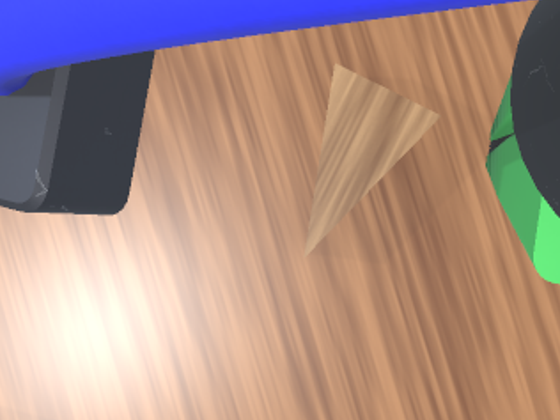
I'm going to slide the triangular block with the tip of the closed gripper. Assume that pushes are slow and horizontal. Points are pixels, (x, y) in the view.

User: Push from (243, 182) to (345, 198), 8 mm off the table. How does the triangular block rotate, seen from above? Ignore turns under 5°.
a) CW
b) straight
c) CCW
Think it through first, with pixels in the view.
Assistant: In the view, it goes mostly right.
The center of mass is at (358, 147).
The push's line passes below the center of mass.
Pushing right, below the center of mass, turns it counterclockwise.
Answer: c
